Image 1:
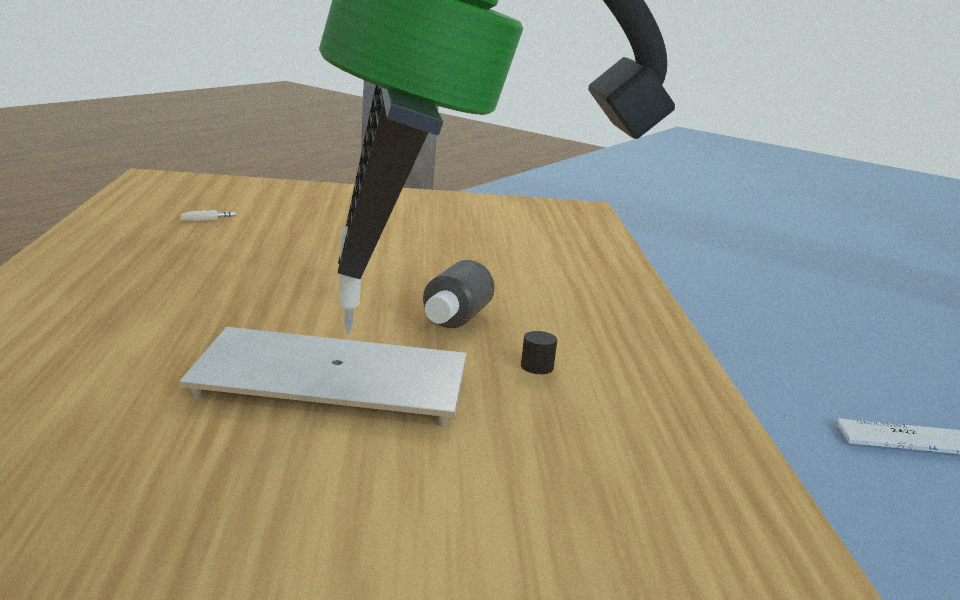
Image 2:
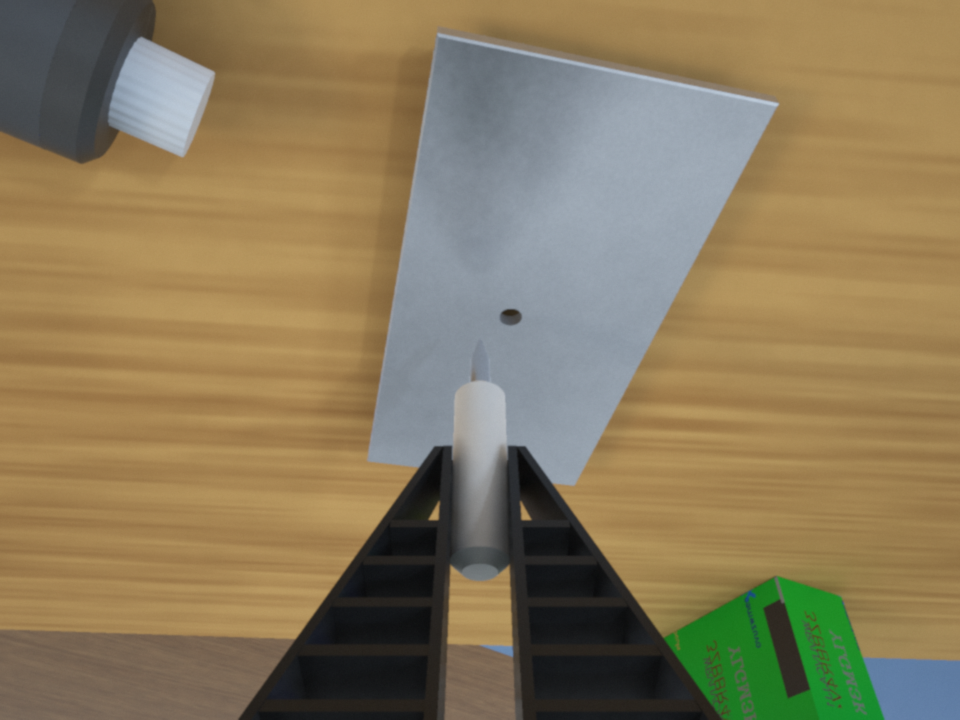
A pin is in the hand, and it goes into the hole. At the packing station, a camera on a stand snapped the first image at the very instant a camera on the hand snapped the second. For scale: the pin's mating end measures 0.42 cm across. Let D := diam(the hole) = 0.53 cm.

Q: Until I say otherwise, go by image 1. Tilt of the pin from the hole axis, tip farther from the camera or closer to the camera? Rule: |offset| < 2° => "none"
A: none
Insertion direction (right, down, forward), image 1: [-0.09, 0.93, 0.37]
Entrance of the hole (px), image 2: (510, 317)
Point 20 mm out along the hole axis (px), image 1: (338, 324)
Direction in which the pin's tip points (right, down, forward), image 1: [-0.09, 0.93, 0.37]
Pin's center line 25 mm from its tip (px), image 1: (349, 286)
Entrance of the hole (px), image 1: (337, 362)
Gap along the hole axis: 12 mm
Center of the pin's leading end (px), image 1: (348, 334)
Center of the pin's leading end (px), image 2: (480, 339)
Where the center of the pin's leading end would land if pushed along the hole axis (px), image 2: (480, 301)
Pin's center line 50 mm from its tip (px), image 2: (480, 552)
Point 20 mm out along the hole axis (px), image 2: (513, 382)
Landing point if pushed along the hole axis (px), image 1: (347, 356)

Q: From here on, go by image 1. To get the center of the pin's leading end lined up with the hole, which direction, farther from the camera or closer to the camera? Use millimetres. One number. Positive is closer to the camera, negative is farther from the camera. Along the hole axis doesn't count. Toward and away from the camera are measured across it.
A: 7

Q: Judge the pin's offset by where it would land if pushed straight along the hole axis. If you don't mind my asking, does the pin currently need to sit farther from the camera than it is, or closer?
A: closer

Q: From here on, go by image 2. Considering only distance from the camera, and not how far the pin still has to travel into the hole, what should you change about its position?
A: Move it farther from the camera

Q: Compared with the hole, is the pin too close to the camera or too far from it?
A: Too close
